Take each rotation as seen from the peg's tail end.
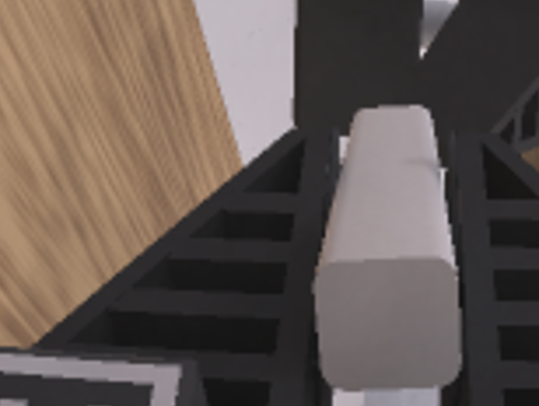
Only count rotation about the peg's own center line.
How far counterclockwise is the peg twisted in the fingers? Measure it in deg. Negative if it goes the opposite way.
5
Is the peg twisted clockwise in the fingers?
No
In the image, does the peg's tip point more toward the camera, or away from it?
Away
